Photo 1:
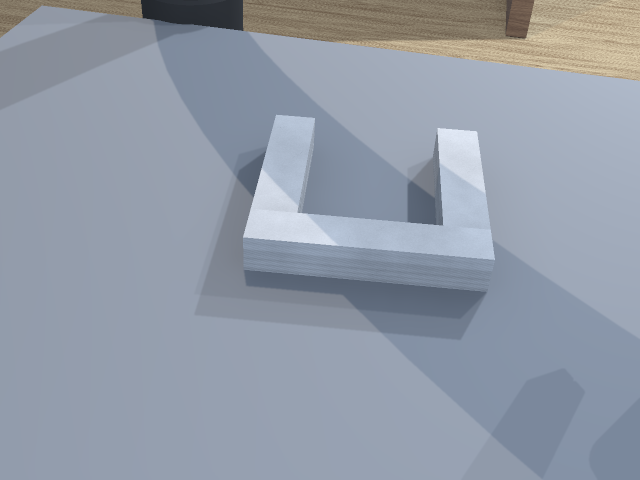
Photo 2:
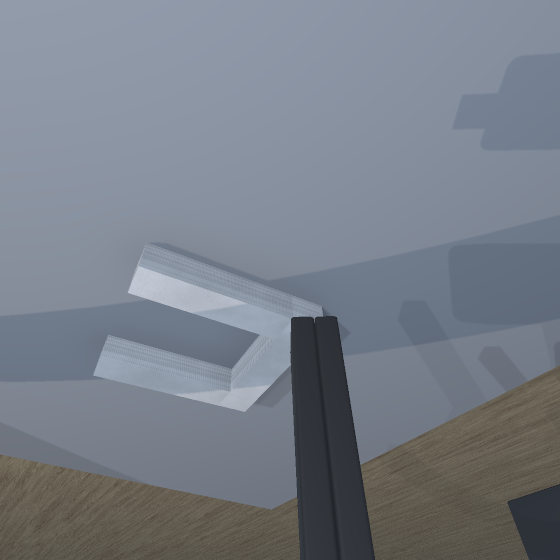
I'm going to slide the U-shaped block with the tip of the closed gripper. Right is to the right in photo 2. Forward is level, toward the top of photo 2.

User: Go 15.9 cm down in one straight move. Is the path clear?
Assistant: No.
